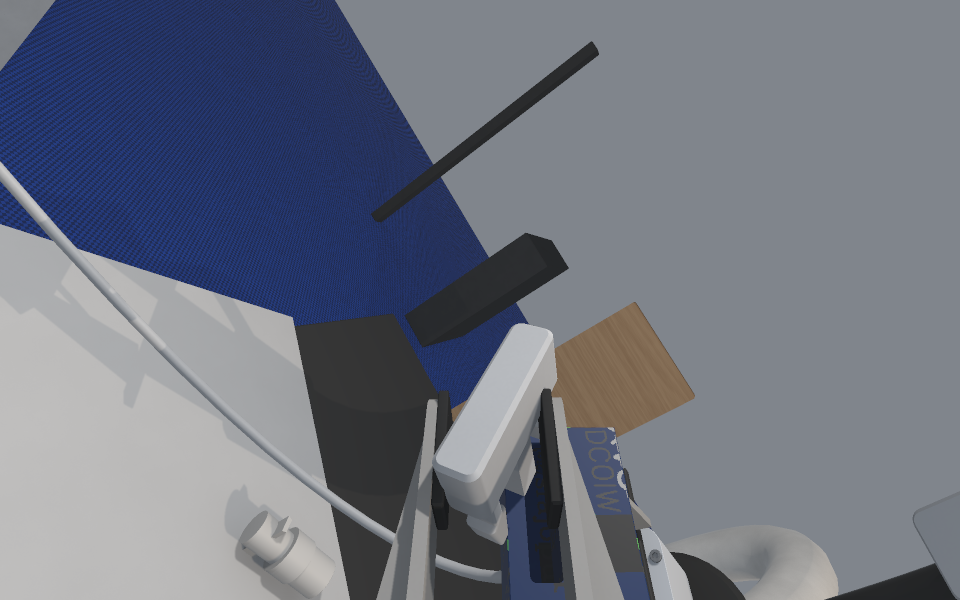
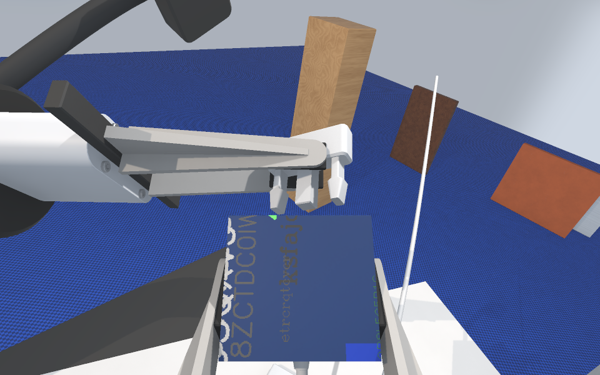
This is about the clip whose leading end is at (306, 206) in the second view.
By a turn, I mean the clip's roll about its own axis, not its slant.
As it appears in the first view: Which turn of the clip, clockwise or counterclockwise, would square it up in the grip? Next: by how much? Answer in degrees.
27.1° counterclockwise

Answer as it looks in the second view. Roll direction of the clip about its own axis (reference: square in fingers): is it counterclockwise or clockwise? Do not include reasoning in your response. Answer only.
counterclockwise
